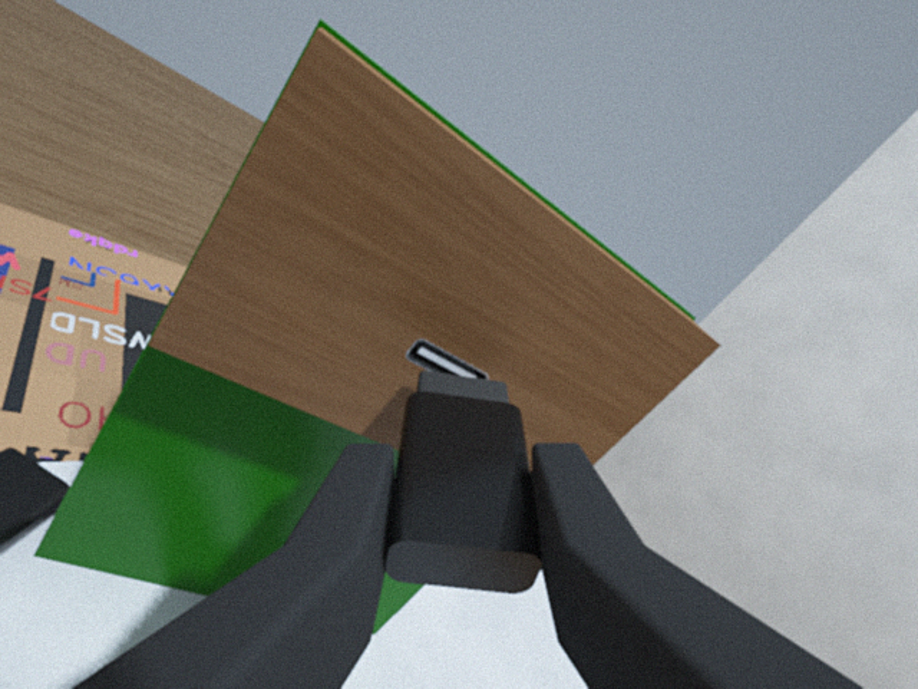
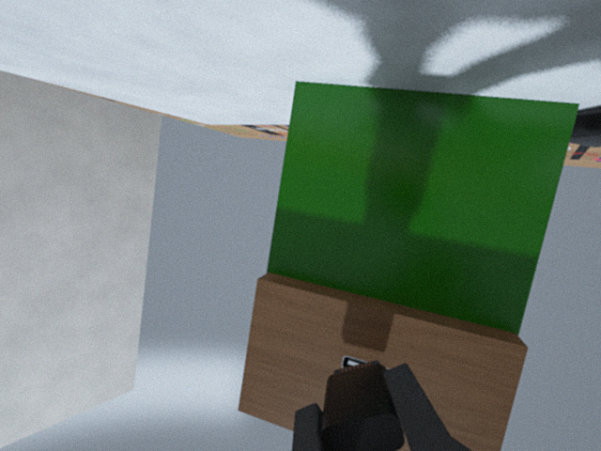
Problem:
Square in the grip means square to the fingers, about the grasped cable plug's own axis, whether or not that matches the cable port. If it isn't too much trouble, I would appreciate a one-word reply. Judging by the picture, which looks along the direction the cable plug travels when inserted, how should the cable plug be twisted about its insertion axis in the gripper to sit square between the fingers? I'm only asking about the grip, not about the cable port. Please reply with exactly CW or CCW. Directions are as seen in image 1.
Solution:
CCW
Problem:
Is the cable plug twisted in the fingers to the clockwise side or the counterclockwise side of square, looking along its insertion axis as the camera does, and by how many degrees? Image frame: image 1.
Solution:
the clockwise side, 11 degrees
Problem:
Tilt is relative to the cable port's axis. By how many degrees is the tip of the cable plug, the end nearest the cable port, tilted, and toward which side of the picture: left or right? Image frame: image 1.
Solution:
10° to the right
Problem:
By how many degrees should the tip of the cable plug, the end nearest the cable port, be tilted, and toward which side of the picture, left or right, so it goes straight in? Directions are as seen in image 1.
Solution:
10° to the left
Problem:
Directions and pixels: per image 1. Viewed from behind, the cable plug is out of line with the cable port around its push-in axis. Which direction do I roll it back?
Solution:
Clockwise
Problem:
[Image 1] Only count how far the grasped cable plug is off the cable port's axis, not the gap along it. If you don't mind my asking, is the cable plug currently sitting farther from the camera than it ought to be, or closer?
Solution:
farther
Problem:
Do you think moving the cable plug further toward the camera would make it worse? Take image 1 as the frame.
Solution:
No
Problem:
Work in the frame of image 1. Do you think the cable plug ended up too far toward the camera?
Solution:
No
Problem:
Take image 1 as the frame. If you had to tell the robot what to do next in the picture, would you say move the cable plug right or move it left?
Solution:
I'd say move it left.
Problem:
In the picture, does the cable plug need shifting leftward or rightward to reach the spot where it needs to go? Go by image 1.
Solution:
It needs shifting leftward.
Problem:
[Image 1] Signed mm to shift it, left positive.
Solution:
2 mm
